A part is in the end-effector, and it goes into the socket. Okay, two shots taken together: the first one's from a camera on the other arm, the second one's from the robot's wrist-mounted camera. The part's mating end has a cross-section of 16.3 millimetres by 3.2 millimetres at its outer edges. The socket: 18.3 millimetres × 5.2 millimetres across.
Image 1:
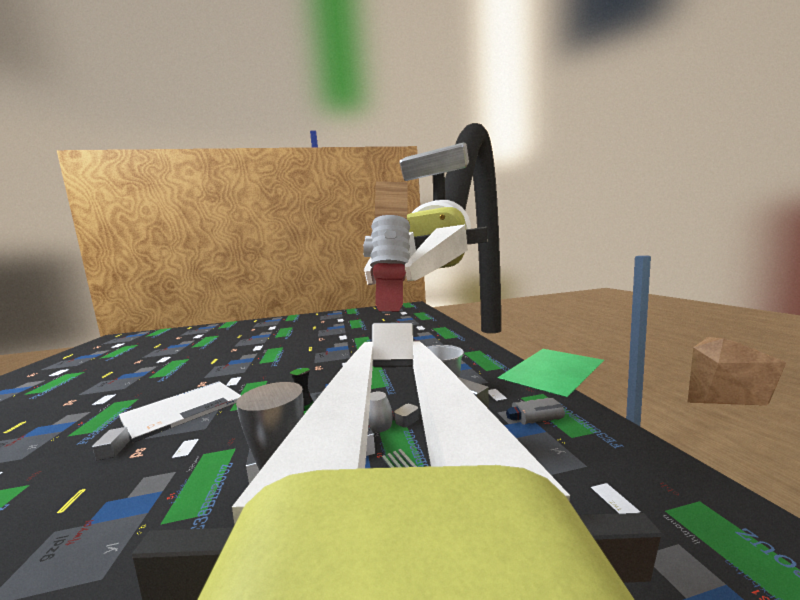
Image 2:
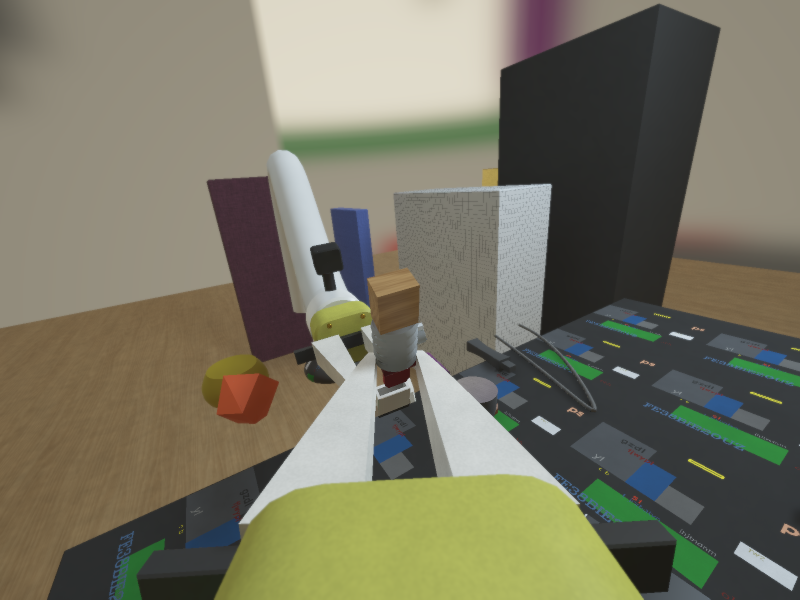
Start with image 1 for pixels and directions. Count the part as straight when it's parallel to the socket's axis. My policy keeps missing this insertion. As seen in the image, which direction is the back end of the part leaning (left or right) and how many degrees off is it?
Right, 2 degrees
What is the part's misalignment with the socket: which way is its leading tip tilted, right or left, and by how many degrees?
Left, 2 degrees
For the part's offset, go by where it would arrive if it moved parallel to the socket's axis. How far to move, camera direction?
3 mm toward the camera.
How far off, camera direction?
3 mm too far from the camera.
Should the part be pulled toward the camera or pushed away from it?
pulled
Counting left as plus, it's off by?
2 mm
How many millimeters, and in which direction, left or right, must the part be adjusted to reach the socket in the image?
2 mm, right
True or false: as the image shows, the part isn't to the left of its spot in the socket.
False
